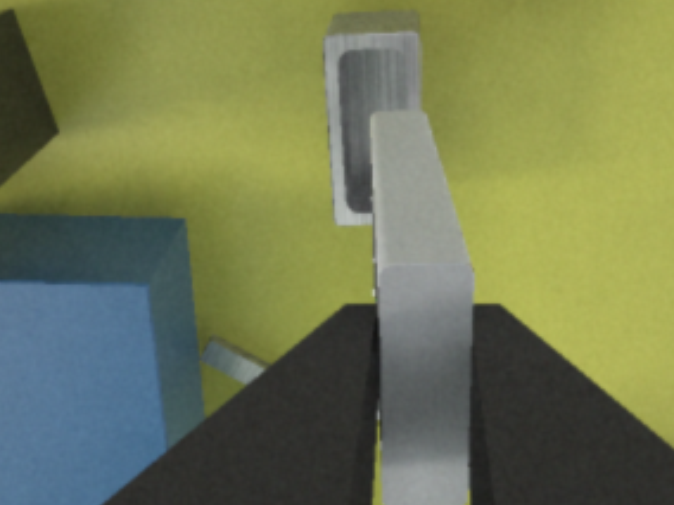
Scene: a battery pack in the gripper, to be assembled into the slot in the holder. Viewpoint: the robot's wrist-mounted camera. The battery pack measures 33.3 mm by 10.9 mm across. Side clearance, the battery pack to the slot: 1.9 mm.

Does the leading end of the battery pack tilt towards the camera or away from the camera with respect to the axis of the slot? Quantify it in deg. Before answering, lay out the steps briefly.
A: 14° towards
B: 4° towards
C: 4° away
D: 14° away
If it were straight, the battery pack would be seen about 20° from end-on
It's seen about 16° from end-on
Its back end leans 20 - 16 = 4° towards the camera, so its leading end points away from the camera
Answer: C

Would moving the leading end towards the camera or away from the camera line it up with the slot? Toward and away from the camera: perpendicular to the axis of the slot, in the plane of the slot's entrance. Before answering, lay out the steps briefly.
Leading end at [399, 195], slot at [374, 134]
Gap along the axis ≈ 27.5 mm
Pushed straight in, it lands at [402, 152]
Its miss has a component of 14.3 px away from the camera
Scale that way ≈ 4.41 px/mm
Offset = 14.3 / 4.41 = 3.2 mm
Answer: towards

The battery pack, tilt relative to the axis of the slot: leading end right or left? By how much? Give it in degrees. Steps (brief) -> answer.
Leading end at [399, 195]
50 mm back along its center line: [411, 289]
If it were straight, that would be at [391, 310]
The difference has a component of 17.0 px right
At about 6.56 px/mm, that's 17.0 / 6.56 = 2.6 mm
Its back end leans asin(2.6 / 50) = 3° that way, so its leading end points left
Answer: left, 3°
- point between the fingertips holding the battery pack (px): [422, 354]
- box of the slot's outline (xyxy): [336, 47, 409, 214]
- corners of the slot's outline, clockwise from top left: [336, 50], [405, 47], [409, 212], [346, 214]
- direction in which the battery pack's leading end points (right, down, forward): [0.00, -0.44, 0.90]
